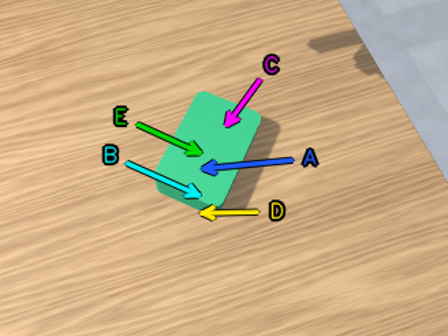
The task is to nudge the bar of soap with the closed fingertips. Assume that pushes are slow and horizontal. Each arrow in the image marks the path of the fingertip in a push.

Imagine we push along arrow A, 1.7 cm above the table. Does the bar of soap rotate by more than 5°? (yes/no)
yes

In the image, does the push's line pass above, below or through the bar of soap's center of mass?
Below it

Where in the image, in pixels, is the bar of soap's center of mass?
(208, 152)

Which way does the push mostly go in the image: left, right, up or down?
left

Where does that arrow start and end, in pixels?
From (291, 160) to (203, 168)
